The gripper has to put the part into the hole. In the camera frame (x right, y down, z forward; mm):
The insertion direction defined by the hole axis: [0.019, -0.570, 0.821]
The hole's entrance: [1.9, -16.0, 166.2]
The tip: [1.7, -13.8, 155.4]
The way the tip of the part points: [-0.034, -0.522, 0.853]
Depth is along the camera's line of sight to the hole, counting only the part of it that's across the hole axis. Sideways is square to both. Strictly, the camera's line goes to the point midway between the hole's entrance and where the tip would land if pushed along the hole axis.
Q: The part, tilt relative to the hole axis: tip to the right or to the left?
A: Left
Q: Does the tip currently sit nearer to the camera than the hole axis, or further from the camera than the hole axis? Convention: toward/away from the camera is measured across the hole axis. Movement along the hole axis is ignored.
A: Nearer
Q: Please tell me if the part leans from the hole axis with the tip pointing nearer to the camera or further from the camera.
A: Further
